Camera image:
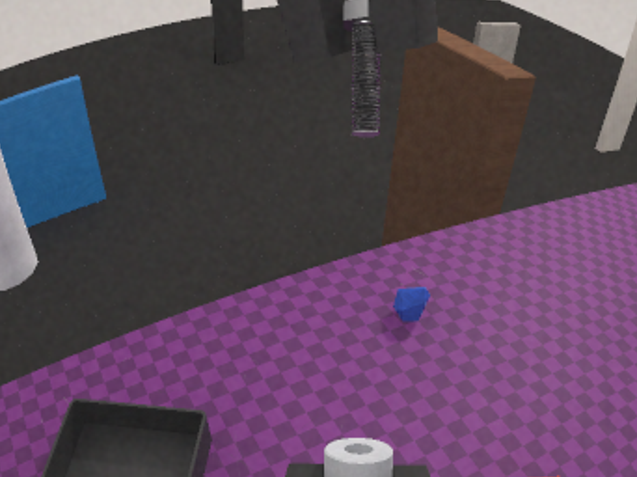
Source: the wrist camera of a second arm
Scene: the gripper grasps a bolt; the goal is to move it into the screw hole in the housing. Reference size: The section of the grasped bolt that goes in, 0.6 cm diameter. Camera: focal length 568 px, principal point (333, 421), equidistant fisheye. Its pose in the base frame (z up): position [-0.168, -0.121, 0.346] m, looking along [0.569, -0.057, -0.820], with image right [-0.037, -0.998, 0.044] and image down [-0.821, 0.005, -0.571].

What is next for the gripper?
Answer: It's lined up and straight, so push it straight in.
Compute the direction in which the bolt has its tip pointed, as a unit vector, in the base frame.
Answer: [-0.61, 0.00, -0.79]
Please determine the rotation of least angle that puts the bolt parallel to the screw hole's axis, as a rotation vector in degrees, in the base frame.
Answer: [0, 0, 0]
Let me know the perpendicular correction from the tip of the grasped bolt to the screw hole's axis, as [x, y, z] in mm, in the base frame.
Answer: [0.0, 0.0, 0.0]
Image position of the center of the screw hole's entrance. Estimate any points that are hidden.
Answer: (358, 448)
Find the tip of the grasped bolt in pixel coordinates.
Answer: (365, 134)
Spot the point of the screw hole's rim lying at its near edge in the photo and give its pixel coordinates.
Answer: (358, 454)
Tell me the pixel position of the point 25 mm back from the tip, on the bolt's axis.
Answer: (366, 24)
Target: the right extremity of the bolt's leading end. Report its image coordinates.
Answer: (379, 134)
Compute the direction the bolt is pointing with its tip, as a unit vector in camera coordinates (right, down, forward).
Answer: [-0.01, 0.95, 0.31]
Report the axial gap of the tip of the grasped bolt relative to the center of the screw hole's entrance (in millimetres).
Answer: 67.5 mm
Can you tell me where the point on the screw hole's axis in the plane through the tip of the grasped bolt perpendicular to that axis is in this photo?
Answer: (365, 134)
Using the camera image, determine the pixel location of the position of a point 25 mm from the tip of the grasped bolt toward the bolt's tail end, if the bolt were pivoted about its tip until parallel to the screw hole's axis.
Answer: (366, 24)
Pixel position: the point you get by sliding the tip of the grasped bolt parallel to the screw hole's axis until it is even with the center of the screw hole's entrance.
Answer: (358, 448)
